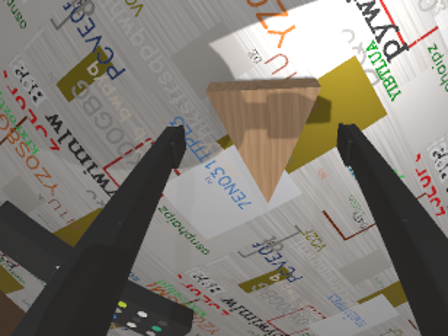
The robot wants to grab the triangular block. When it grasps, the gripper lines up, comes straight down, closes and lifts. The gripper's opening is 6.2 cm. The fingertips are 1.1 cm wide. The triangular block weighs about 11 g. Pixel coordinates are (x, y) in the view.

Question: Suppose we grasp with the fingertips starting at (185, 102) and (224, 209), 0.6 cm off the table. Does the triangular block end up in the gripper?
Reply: No
